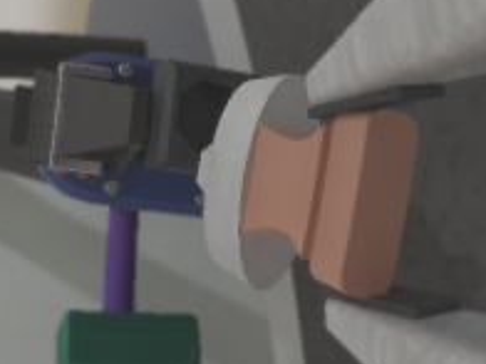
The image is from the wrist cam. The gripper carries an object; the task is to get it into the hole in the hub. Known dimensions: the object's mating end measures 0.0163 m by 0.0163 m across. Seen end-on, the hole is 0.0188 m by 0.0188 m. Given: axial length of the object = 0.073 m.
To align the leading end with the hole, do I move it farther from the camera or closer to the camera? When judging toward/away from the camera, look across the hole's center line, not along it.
farther
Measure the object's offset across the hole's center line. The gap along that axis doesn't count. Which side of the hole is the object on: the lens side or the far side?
the lens side
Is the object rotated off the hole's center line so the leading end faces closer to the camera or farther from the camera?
farther
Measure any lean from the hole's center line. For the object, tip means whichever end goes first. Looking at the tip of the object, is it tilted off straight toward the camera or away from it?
Away
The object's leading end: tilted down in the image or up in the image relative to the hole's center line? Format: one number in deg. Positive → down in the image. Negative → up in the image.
-3.5
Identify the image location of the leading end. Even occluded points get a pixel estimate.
(225,170)
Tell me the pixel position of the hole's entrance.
(214,116)
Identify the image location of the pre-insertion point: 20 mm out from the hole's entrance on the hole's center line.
(240,110)
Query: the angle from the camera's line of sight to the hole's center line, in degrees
19.9°
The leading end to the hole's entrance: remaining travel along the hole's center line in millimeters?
27.1 mm
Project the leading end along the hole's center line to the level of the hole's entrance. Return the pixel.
(191,170)
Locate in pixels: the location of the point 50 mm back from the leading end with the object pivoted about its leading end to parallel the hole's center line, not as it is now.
(323,170)
